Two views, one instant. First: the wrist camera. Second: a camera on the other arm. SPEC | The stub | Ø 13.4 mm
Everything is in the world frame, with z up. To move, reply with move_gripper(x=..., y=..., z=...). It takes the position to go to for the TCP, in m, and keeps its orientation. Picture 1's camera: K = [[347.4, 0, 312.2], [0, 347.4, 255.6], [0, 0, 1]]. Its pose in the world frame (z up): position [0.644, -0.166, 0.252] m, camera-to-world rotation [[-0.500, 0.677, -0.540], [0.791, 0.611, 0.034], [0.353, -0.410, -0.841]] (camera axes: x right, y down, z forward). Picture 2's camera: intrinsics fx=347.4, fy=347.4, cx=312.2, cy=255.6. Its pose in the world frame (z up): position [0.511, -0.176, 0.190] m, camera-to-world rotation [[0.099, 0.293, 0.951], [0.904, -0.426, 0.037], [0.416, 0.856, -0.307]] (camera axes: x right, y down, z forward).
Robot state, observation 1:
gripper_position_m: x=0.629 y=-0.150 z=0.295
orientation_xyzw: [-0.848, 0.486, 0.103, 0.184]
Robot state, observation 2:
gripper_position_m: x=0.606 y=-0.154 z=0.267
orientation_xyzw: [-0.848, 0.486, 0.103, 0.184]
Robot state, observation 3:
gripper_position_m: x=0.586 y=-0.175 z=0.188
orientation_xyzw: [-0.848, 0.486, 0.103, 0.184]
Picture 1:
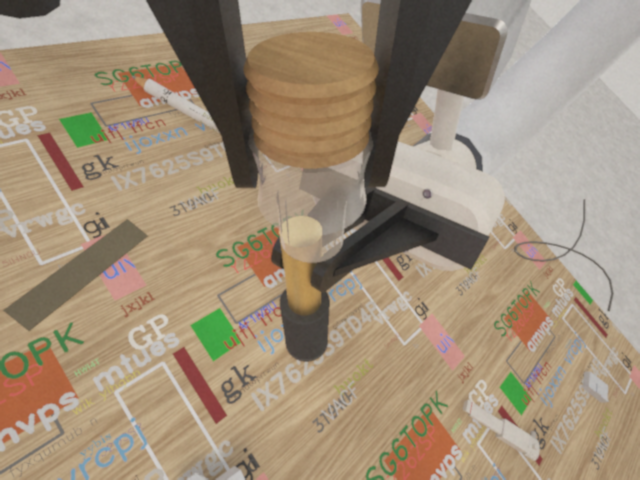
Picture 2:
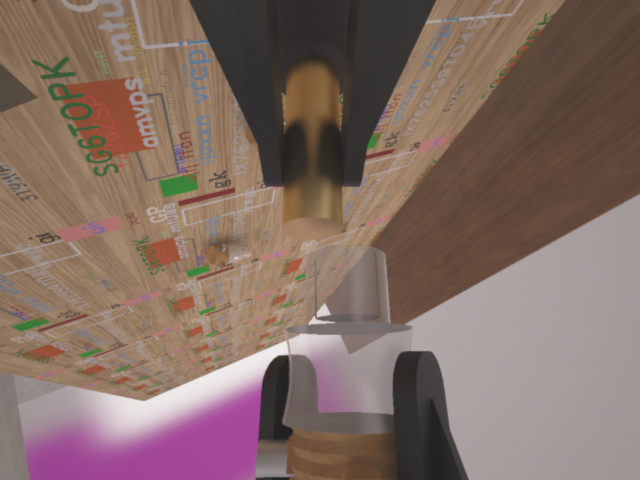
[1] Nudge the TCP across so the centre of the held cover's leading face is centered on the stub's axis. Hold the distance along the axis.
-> move_gripper(x=0.581, y=-0.181, z=0.185)
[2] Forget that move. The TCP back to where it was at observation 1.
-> move_gripper(x=0.629, y=-0.150, z=0.295)
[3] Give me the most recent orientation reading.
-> [-0.848, 0.486, 0.103, 0.184]
